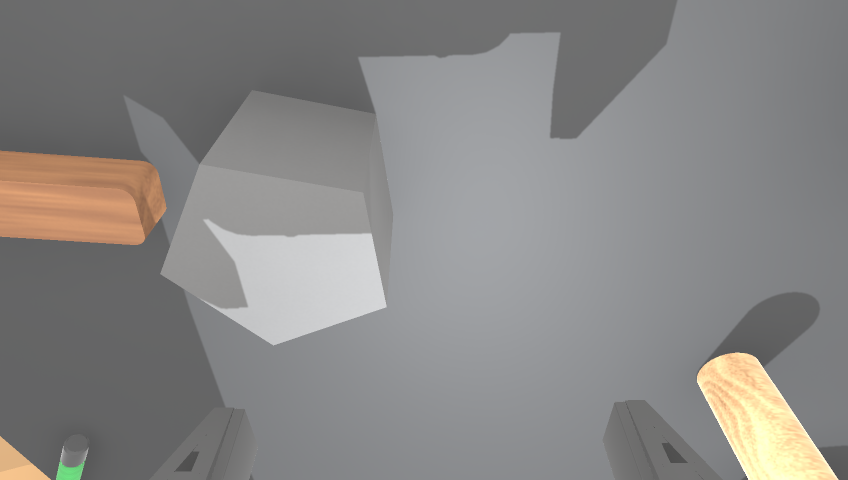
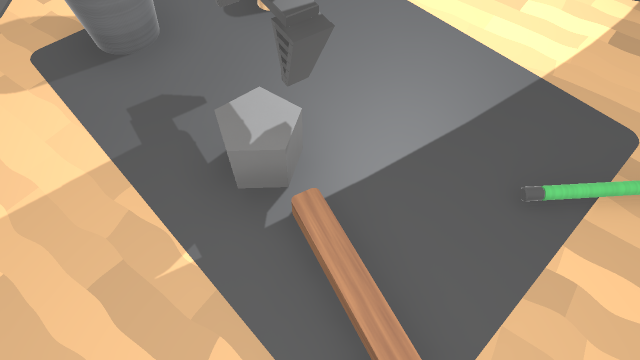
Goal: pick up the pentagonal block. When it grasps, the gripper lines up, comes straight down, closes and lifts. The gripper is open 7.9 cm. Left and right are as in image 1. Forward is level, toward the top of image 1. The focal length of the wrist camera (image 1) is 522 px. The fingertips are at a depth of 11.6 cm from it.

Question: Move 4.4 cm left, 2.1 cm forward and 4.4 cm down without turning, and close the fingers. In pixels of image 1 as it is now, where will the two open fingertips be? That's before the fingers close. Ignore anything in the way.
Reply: (113, 234) and (409, 228)

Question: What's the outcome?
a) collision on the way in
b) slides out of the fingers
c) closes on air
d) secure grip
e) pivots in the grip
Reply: d
